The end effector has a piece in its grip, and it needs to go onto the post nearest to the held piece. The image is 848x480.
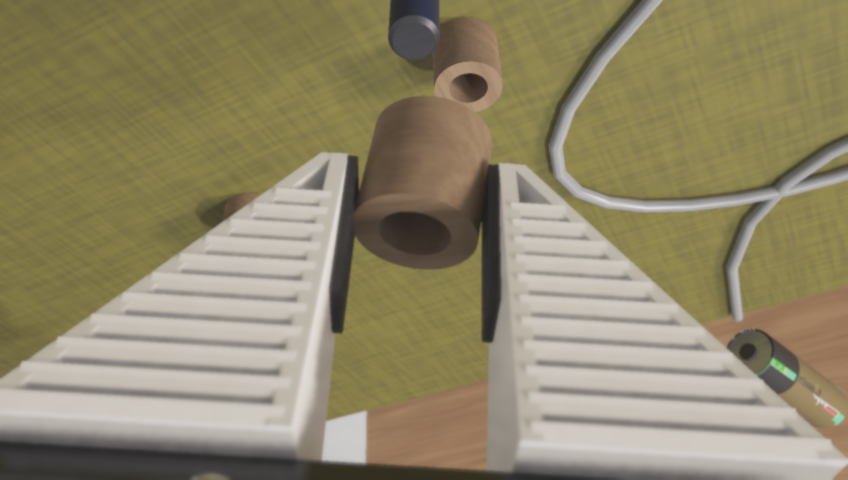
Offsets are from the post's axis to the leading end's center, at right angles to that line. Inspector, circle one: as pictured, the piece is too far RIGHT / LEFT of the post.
Right

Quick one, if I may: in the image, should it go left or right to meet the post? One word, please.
left

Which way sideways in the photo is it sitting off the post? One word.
right

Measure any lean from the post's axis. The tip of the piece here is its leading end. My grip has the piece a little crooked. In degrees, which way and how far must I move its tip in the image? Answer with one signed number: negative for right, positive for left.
8°

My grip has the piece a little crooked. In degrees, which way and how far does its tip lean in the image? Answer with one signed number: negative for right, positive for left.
-8°

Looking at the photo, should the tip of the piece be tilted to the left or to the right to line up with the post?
To the left.

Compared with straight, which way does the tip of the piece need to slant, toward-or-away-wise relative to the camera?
Away from the camera
